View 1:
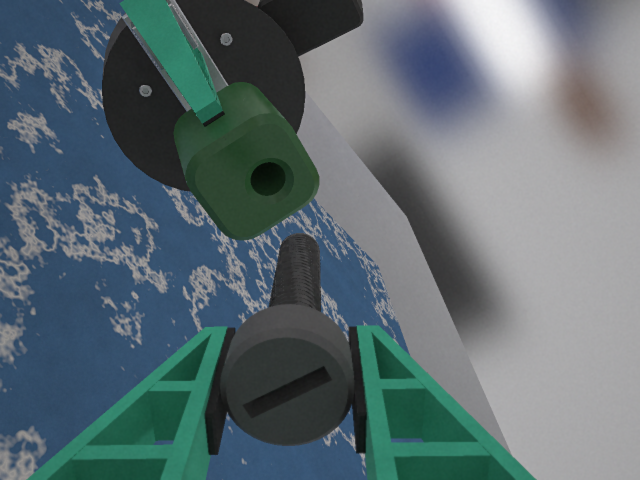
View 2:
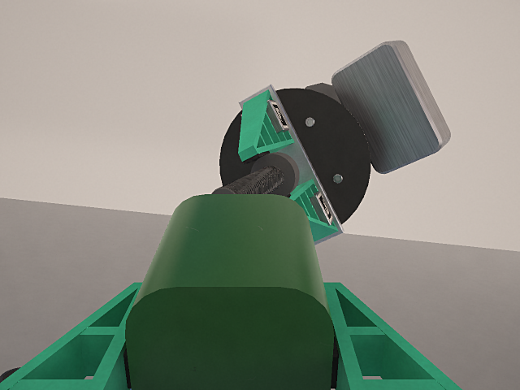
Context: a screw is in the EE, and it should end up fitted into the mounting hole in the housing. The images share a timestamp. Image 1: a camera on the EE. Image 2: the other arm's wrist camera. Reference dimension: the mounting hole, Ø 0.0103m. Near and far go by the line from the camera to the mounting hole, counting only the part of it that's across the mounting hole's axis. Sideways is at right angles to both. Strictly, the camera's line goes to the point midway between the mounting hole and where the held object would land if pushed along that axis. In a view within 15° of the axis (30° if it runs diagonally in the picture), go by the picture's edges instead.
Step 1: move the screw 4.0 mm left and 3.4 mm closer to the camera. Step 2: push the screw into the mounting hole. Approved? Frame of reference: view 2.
No. That move goes the wrong way. Tilt the screw's tail end 19° left and 7° closer to the camera, pivoting on its tip. Move the screw 4.0 mm right and 3.4 mm closer to the camera. Then push it straight in.
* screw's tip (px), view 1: [299, 251]
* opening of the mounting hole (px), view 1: [269, 181]
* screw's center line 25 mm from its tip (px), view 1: [296, 290]
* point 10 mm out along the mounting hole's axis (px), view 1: [278, 195]
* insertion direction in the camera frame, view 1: [-0.30, -0.45, 0.84]
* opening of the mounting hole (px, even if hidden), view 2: [232, 244]
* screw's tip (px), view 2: [223, 203]
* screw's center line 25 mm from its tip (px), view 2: [249, 189]
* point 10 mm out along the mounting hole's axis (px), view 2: [234, 226]
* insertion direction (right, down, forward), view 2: [0.00, 0.36, -0.93]
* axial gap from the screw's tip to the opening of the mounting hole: 32.6 mm
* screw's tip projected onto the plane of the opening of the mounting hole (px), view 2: [213, 254]
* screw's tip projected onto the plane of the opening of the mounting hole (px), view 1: [269, 198]
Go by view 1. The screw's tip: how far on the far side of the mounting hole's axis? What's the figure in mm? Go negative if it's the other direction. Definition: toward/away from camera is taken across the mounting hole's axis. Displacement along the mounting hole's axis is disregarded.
4.6
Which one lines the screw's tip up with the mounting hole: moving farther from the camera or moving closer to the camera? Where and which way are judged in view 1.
closer
